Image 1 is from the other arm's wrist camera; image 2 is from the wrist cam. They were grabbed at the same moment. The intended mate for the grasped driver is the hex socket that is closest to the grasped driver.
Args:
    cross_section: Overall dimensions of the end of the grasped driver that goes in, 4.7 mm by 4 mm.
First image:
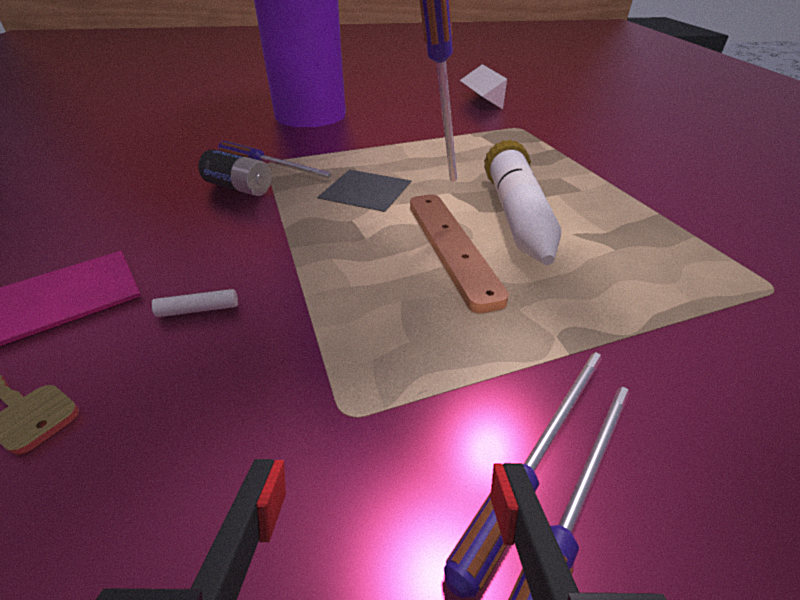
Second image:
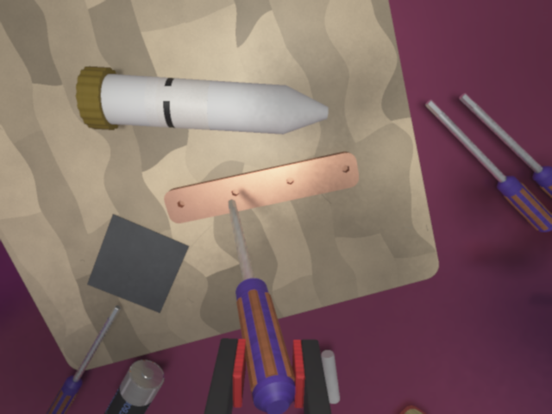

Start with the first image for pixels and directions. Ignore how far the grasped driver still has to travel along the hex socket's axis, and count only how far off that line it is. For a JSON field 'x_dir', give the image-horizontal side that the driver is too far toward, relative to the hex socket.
right
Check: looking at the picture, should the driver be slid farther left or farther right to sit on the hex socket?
Farther left
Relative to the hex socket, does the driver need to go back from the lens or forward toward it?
Back from the lens, 1.2 mm.
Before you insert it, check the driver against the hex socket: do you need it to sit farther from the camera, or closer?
Farther
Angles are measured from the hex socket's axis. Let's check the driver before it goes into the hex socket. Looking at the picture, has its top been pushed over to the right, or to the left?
Left
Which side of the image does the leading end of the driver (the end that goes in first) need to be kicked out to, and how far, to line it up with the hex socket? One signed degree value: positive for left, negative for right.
8.7°
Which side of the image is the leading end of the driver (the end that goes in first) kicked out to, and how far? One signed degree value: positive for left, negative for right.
-8.7°
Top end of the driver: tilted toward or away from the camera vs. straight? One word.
toward
